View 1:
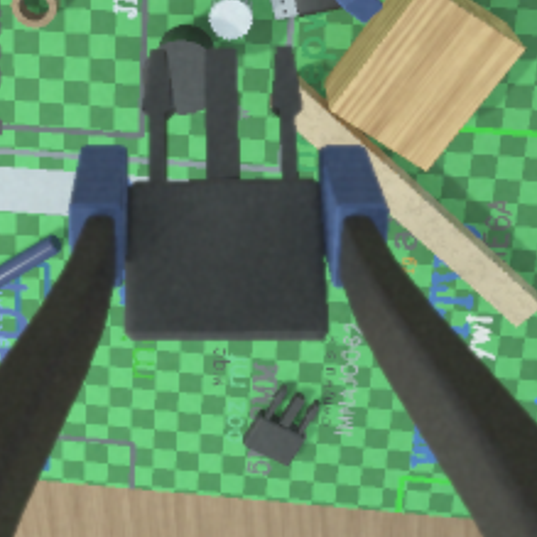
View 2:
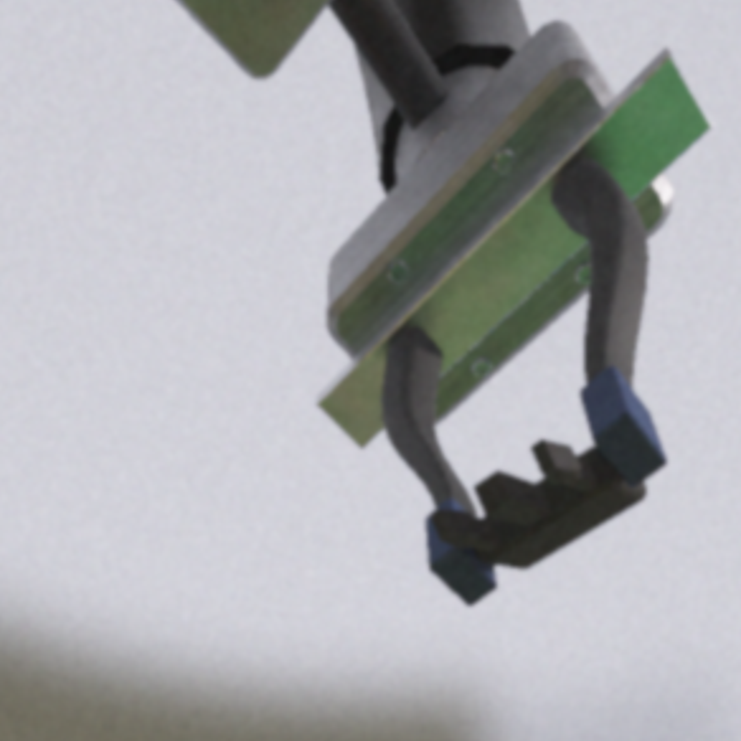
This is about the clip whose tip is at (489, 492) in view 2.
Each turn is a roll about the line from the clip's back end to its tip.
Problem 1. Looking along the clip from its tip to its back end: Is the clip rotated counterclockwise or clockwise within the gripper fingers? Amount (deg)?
6 degrees clockwise
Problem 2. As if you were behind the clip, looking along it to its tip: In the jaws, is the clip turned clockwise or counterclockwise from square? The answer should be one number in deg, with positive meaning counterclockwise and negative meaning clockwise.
6
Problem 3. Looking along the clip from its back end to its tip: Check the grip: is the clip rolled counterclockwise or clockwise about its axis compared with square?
Counterclockwise
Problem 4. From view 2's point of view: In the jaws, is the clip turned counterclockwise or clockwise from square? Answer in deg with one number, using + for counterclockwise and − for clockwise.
-6
